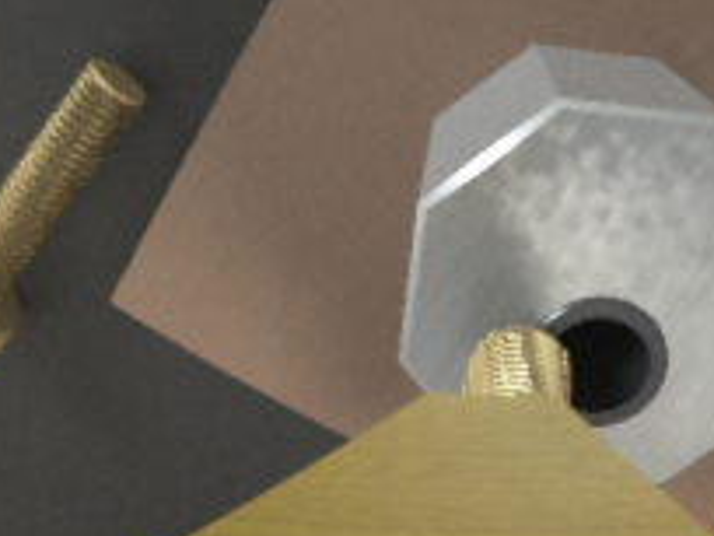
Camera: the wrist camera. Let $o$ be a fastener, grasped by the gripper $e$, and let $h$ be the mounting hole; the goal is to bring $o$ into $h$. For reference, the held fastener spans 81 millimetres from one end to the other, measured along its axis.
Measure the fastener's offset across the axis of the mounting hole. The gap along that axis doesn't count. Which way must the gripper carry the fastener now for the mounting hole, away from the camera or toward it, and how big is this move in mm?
Away from the camera, 2.6 mm.
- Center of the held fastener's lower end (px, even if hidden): (519, 370)
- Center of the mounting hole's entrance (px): (597, 366)
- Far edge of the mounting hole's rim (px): (605, 411)
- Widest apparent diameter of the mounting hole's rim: 108 px
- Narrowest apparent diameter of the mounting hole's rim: 94 px
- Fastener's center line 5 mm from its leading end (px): (517, 383)
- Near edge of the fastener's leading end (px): (511, 328)
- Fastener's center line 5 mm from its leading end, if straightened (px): (520, 383)
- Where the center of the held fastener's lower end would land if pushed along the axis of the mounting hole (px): (519, 365)
